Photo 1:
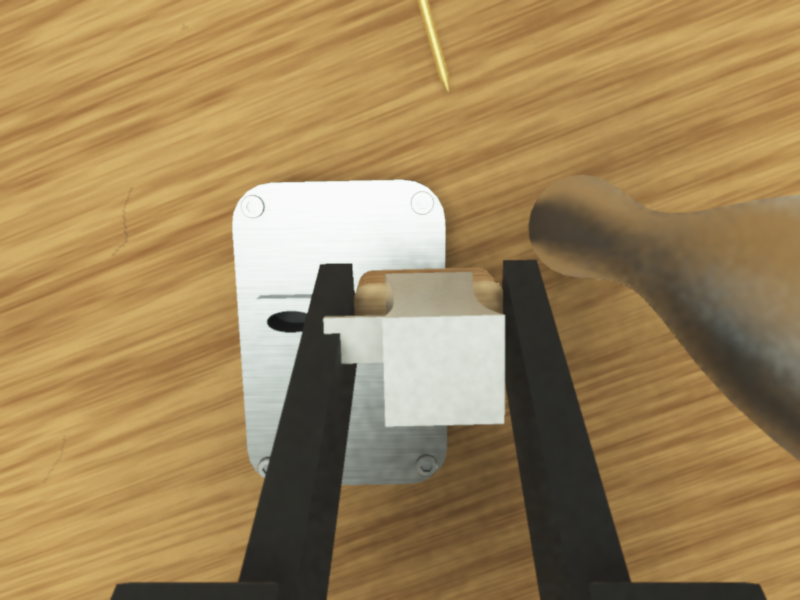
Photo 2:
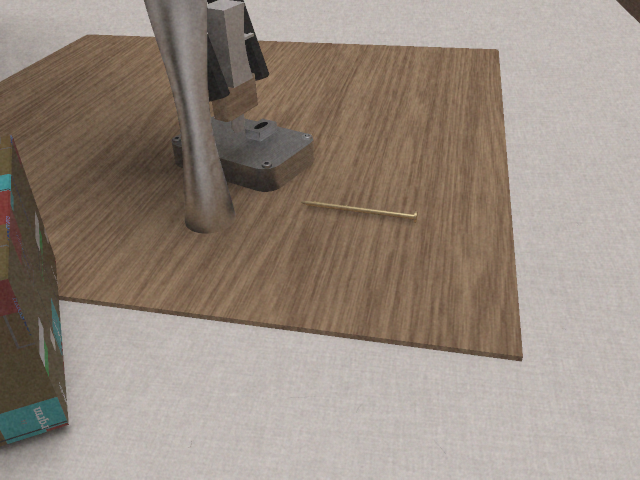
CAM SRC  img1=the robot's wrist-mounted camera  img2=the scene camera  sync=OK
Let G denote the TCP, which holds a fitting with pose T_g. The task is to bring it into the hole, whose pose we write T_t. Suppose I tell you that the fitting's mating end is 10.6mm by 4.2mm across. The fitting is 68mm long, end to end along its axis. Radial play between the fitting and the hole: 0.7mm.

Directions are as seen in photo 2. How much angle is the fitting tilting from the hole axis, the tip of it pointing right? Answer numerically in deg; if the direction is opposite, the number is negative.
1

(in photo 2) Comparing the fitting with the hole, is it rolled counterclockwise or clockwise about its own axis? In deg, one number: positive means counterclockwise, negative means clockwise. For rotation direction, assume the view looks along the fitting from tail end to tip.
0

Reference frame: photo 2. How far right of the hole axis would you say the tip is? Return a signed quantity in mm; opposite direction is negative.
-13

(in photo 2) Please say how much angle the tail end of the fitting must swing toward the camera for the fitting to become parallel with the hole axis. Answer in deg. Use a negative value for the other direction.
-1

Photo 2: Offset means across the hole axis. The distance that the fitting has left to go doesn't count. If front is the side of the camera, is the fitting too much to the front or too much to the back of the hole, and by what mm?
Too much to the front, 31 mm.

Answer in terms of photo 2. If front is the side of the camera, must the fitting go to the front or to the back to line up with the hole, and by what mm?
To the back, 31 mm.

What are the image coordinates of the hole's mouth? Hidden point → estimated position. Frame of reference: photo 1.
(290, 321)

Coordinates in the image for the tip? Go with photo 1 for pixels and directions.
(422, 286)

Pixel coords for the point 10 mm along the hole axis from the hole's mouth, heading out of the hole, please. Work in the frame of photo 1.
(283, 331)

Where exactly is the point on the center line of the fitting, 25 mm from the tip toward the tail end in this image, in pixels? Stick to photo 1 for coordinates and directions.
(428, 308)

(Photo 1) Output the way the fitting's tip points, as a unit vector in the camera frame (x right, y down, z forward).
[-0.01, -0.19, 0.98]

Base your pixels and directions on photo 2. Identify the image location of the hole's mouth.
(261, 125)

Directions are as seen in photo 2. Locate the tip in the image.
(239, 130)

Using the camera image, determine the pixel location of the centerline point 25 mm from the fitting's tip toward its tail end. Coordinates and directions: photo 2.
(233, 87)

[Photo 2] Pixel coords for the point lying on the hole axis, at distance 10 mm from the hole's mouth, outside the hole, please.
(259, 110)

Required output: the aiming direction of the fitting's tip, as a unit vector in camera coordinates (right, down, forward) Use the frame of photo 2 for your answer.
[0.04, 0.81, 0.59]

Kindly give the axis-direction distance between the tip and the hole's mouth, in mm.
12

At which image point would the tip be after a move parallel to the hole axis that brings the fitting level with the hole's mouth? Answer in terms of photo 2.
(241, 149)

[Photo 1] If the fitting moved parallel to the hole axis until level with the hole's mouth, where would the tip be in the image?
(422, 278)

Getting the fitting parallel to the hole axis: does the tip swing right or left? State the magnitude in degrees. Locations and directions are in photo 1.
1° right

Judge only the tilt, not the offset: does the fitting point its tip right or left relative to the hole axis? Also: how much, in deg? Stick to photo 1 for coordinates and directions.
1° left
